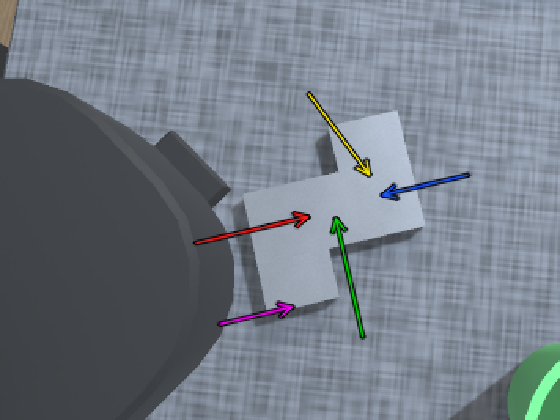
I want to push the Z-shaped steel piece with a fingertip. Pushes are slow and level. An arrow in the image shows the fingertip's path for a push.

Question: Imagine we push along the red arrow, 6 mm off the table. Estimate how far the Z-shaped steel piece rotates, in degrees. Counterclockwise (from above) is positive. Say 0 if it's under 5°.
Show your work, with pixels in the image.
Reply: The push goes from (195, 243) to (307, 216).
In the image, it goes mostly right.
The center of mass is at (334, 210).
The push's line passes through the center of mass.
Pushing right, through the center of mass, slides it with almost no turn.
Answer: 0
